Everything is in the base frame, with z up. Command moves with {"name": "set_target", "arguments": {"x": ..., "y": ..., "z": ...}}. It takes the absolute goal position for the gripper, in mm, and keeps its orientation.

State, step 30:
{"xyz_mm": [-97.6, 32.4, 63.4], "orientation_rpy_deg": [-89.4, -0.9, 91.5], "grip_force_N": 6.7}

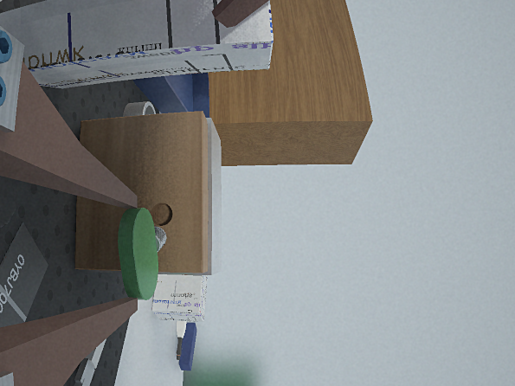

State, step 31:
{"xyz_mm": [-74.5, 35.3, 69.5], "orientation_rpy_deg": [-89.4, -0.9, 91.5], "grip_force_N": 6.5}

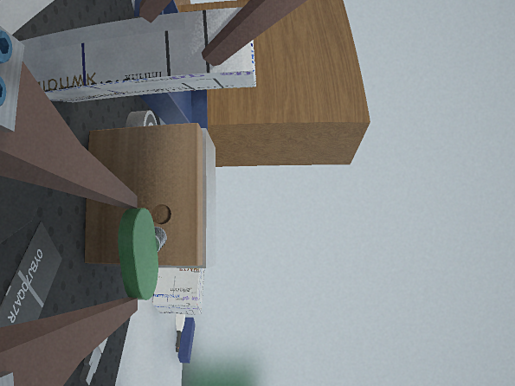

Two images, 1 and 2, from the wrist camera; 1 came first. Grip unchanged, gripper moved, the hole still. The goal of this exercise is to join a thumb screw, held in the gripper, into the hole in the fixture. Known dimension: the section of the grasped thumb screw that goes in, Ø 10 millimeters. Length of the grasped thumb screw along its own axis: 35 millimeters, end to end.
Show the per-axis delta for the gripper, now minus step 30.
[23.1, 2.9, 6.1]
